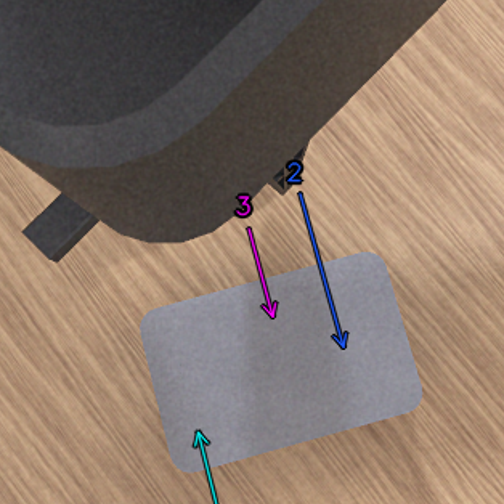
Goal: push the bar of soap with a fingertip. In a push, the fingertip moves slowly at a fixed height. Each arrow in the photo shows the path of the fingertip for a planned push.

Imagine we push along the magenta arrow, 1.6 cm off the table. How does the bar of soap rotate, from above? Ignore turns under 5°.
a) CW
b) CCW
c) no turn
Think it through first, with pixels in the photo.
The push goes from (248, 228) to (272, 316).
In the photo, it goes mostly down.
The center of mass is at (281, 360).
The push's line passes through the center of mass.
Pushing down, through the center of mass, slides it with almost no turn.
Answer: c
